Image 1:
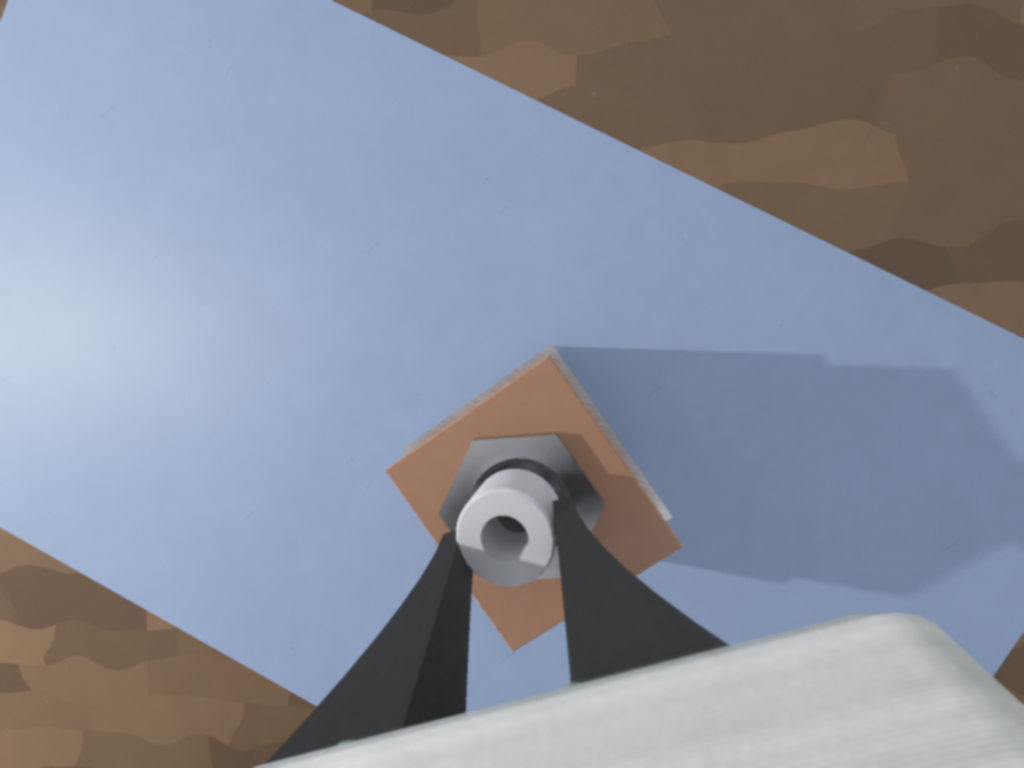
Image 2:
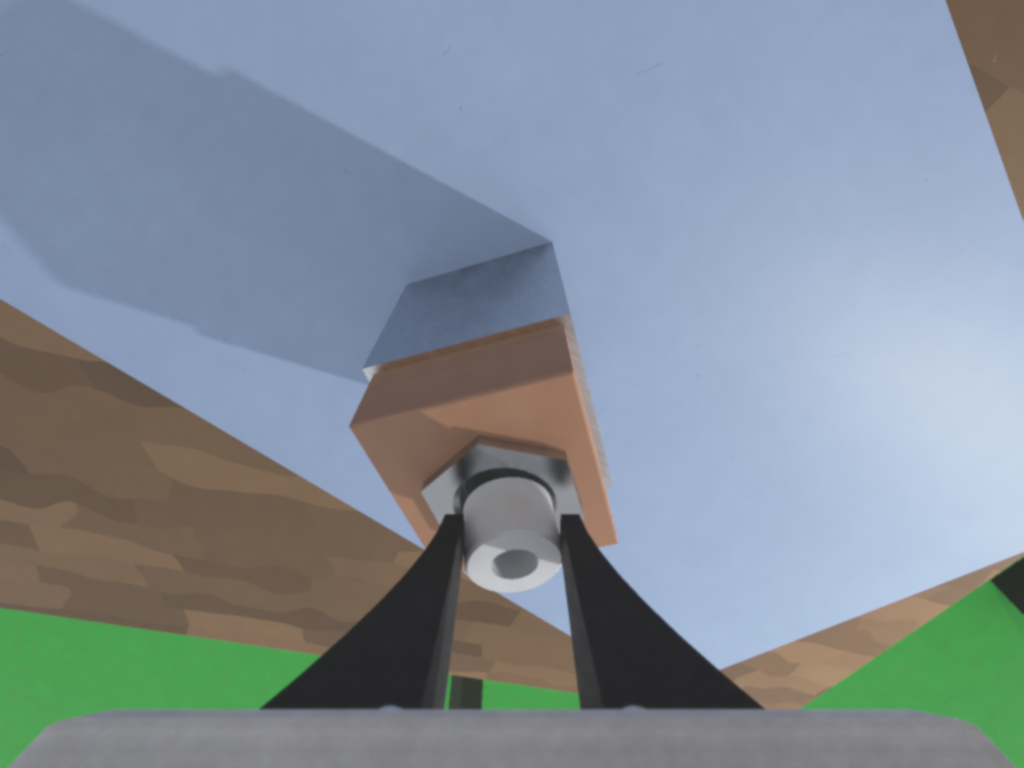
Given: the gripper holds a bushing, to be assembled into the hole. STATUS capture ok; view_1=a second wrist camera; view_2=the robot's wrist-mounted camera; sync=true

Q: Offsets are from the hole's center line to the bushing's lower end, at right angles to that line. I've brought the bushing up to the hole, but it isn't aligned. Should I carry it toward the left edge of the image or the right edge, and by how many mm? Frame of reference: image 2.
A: The left edge, 1 mm

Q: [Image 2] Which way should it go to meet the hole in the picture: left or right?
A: Left

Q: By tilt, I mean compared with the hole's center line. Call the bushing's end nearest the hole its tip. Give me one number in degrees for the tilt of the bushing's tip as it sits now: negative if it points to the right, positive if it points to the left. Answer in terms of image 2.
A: +6°
